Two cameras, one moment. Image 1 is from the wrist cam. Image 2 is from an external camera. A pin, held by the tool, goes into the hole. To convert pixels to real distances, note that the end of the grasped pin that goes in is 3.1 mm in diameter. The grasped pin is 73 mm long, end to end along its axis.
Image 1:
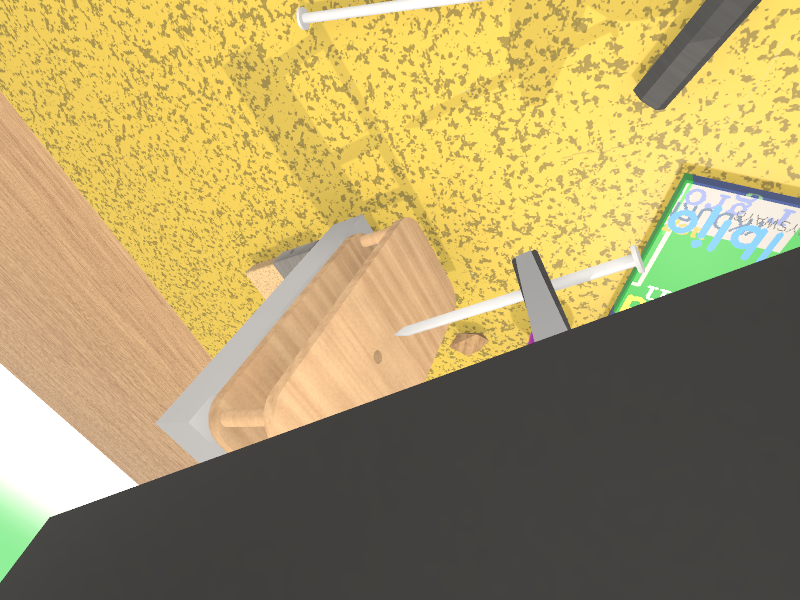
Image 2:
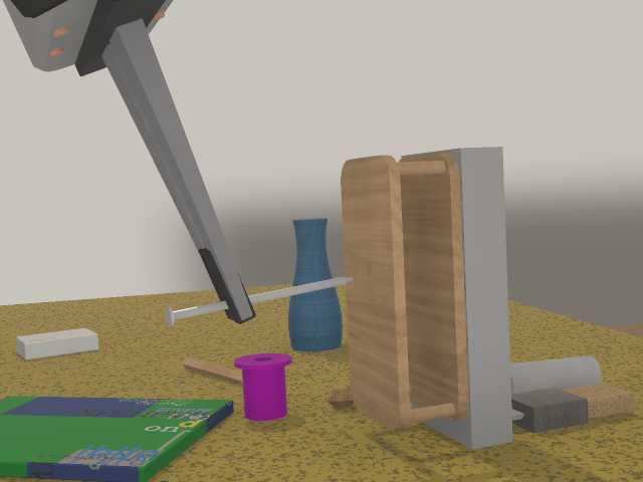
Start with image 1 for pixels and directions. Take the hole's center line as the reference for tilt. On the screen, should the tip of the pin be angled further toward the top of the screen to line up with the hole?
Yes
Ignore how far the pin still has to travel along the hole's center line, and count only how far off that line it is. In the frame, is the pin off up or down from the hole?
up
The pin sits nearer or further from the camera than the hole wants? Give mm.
Nearer, 1.9 mm.
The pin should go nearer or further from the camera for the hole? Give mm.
Further, 1.9 mm.
